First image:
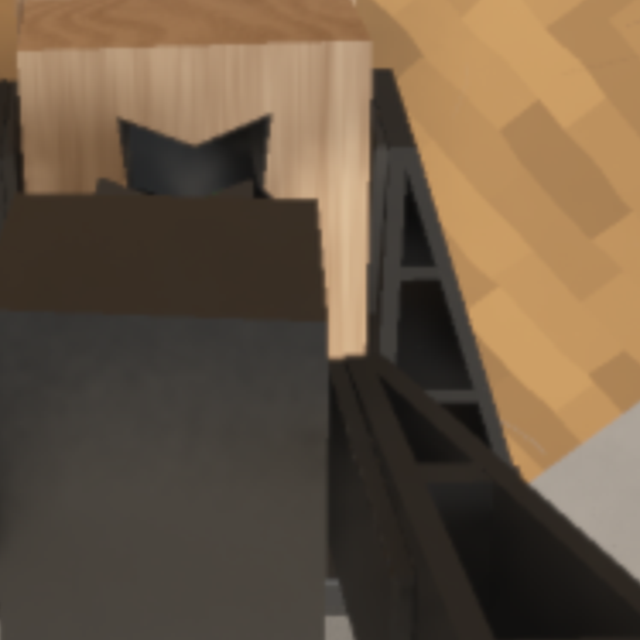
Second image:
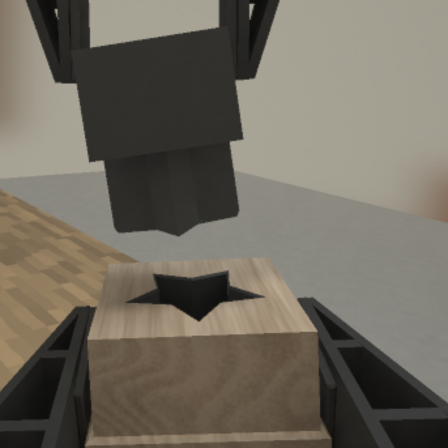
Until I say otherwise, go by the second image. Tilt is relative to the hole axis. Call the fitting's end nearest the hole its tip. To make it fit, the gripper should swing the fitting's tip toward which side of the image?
Left
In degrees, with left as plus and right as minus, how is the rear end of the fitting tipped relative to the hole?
+5.6°
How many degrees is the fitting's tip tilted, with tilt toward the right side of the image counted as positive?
5.6°
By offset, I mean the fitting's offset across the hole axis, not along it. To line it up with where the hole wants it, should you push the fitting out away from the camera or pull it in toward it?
Pull in
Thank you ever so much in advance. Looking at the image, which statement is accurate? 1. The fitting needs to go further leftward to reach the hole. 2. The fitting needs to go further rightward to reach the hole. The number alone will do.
2
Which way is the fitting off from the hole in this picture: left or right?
left
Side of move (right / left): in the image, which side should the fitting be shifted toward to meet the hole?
Right
